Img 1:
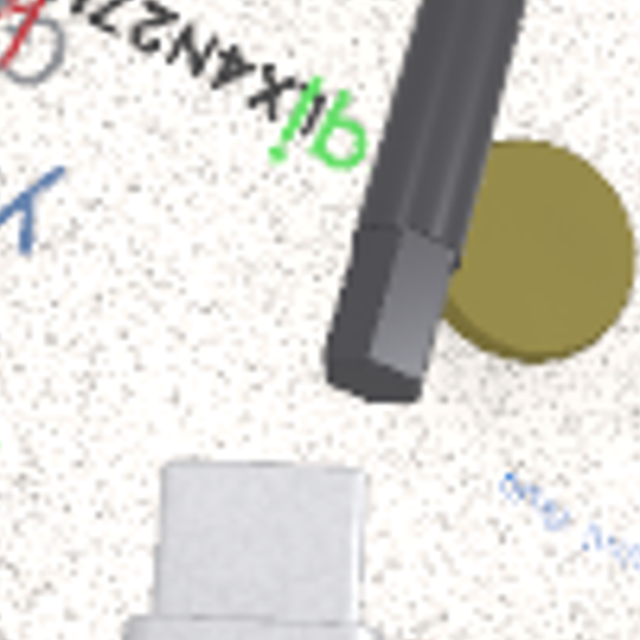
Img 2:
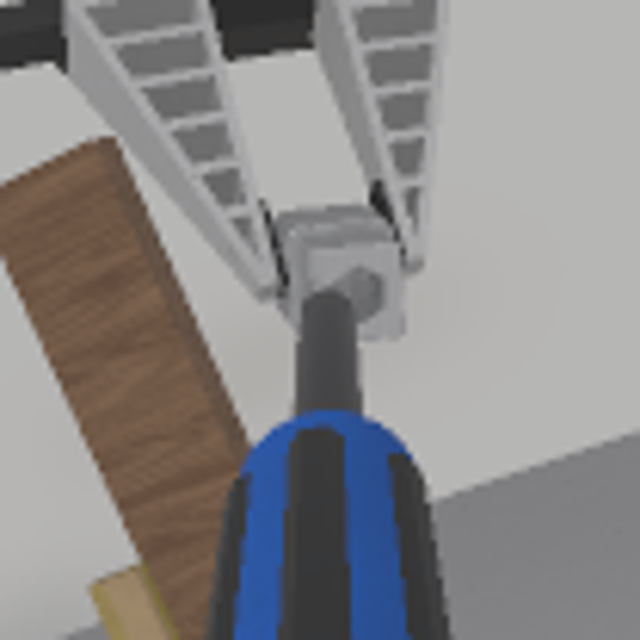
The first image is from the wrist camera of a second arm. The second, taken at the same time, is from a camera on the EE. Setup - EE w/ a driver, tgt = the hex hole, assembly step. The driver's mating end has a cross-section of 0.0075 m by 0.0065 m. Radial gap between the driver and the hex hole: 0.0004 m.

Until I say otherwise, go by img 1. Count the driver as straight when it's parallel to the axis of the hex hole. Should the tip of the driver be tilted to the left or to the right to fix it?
The tip should be tilted to the right.
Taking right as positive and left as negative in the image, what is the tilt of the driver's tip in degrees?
-11.3°
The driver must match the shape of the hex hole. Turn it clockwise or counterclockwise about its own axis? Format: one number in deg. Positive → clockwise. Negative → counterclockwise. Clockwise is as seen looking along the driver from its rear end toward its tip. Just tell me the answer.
-3.3
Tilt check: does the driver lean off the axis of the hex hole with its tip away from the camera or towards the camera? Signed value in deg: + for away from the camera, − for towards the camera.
-0.3
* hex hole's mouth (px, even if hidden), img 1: (269, 492)
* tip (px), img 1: (369, 385)
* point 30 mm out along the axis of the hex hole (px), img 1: (296, 86)
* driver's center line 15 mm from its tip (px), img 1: (422, 189)
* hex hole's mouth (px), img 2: (359, 294)
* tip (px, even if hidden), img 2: (327, 313)
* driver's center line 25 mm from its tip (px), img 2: (327, 368)
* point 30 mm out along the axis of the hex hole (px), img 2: (414, 349)
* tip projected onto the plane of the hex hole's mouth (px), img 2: (315, 300)
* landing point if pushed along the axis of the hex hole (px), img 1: (363, 497)
